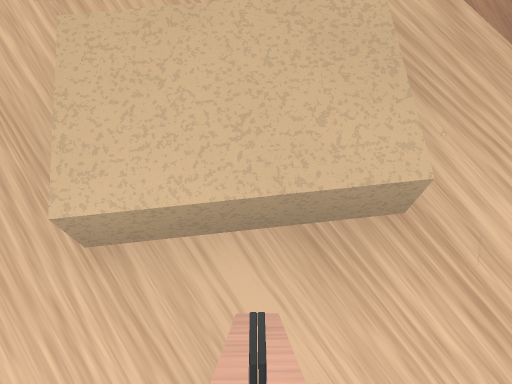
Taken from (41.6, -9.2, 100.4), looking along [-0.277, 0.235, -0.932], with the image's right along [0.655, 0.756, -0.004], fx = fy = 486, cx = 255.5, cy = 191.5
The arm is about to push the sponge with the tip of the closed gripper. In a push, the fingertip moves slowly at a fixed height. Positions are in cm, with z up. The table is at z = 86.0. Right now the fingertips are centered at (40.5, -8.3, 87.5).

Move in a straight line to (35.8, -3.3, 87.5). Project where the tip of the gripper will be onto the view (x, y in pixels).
(280, 94)

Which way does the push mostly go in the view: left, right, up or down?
up

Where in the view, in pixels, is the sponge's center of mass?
(234, 116)

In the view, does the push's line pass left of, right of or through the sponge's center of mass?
Right of it

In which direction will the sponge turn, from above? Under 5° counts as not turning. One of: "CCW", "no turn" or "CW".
CCW

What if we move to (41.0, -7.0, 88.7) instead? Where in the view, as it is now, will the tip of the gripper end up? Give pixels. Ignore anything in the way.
(313, 297)

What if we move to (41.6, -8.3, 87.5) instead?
(285, 356)
